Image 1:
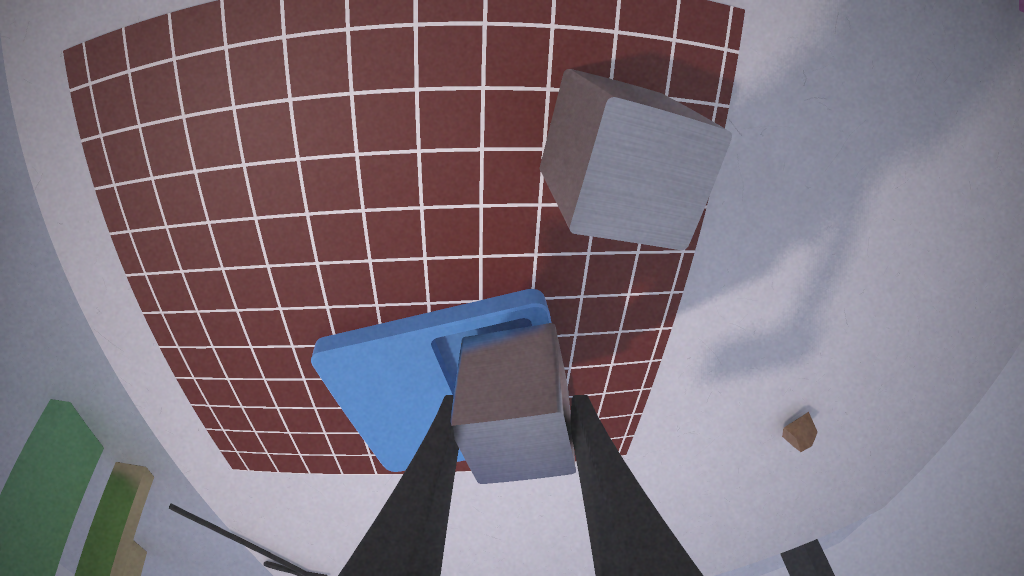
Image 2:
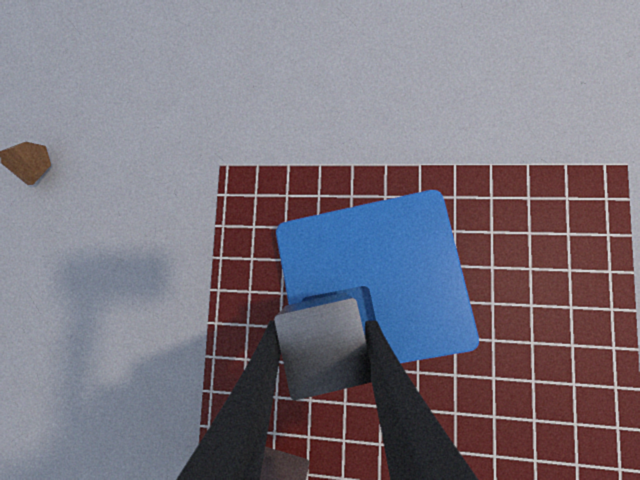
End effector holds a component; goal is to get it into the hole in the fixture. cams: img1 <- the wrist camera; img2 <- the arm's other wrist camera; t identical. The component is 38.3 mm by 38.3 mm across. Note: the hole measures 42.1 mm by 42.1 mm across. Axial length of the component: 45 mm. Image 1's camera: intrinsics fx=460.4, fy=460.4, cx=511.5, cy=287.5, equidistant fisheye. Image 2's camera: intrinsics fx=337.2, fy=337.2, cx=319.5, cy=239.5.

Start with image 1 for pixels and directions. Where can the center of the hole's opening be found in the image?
[490, 363]

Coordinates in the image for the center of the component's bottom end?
[516, 364]

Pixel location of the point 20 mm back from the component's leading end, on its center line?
[516, 399]

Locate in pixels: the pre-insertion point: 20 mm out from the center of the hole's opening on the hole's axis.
[495, 399]

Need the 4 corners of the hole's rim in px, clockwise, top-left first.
[428, 339], [530, 316], [545, 384], [456, 404]

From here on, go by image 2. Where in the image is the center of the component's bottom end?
[322, 331]

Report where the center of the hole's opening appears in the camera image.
[341, 326]

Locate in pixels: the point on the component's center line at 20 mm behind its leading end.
[322, 337]

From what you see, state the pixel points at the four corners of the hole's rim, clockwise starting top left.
[300, 298], [368, 284], [383, 356], [313, 368]

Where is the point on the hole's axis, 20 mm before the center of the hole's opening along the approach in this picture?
[338, 332]

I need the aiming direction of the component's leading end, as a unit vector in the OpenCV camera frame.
[-0.01, 0.10, 1.00]

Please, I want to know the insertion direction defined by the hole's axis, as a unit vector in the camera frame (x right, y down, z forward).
[0.13, 0.11, 0.99]

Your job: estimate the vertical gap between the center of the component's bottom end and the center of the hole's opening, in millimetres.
3.8

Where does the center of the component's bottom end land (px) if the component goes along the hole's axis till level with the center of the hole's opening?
[322, 330]

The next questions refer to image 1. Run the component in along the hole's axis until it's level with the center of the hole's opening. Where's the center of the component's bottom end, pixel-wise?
[515, 357]

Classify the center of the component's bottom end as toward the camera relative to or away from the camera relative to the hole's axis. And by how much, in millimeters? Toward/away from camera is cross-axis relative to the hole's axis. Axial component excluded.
1.2 mm toward

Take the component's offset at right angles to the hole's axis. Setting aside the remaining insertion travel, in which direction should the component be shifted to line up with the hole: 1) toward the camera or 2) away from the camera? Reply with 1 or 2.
2

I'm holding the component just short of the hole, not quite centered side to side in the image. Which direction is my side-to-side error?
Rightward.

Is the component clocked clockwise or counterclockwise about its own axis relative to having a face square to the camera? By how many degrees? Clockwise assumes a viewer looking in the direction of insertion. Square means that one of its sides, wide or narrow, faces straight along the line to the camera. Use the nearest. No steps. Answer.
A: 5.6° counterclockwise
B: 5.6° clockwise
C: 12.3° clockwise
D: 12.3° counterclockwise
D

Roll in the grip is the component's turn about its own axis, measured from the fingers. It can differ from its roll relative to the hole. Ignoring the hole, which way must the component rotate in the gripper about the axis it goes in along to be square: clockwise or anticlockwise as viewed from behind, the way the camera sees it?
clockwise

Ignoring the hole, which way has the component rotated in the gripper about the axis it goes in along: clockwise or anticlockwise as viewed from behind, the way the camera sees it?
anticlockwise

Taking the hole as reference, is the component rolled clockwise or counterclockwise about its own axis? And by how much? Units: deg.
1.2° counterclockwise

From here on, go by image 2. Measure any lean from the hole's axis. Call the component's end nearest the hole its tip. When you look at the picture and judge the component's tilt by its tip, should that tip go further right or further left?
The tip should go further right.

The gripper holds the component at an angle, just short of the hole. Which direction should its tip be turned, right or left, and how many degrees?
Right, 7.9 degrees
